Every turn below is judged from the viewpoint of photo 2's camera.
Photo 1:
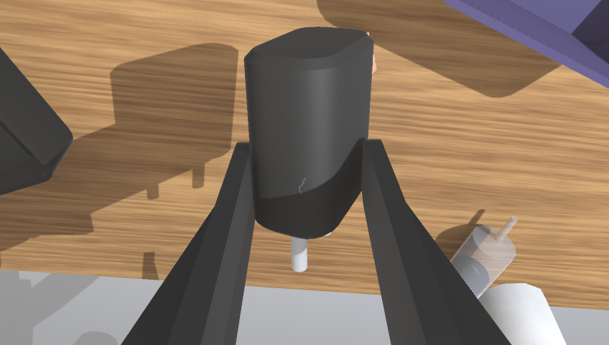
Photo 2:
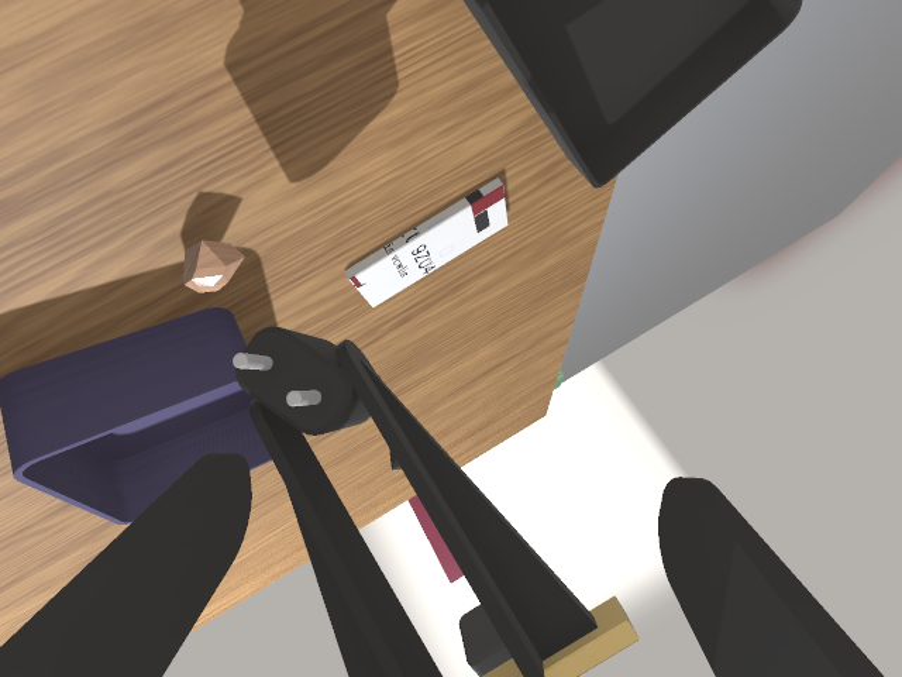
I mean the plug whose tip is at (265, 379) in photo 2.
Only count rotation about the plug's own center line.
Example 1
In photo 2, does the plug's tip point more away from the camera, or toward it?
Toward
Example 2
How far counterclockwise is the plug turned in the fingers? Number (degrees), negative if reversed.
24.1
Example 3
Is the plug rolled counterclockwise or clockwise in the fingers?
Counterclockwise
